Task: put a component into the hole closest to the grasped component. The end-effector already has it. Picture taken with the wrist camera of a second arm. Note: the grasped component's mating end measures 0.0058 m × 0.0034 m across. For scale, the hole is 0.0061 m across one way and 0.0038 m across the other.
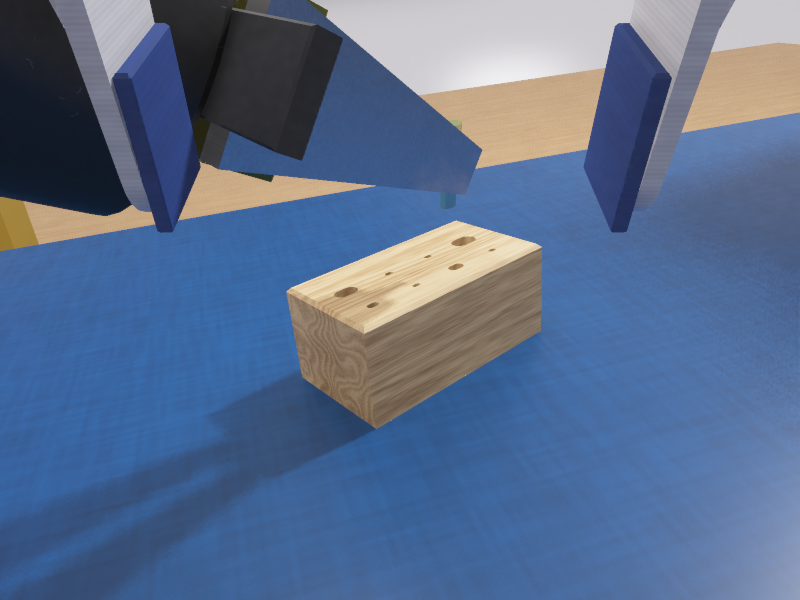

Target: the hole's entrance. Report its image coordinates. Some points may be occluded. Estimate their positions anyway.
x=455, y=266
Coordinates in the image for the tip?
x=448, y=206
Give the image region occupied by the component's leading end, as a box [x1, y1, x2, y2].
[440, 203, 455, 209]
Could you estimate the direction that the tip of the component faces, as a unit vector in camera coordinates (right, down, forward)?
[0.02, 0.85, 0.52]
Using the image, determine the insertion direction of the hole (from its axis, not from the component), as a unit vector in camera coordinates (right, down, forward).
[0.09, 0.89, 0.44]
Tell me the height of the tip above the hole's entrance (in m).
0.021 m
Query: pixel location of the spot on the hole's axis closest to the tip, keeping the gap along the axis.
x=452, y=207
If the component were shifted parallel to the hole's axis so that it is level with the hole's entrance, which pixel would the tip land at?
x=451, y=265
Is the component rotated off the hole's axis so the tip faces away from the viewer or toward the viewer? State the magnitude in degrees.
Away, 4.8°
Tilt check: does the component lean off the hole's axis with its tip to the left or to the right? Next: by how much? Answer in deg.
Left, 4.3°
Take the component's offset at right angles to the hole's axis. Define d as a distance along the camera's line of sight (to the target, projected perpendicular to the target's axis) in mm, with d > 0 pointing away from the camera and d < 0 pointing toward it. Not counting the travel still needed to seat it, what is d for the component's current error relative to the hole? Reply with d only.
1
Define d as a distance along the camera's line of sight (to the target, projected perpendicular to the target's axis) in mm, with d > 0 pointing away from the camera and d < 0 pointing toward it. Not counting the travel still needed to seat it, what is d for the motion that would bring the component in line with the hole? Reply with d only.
-1
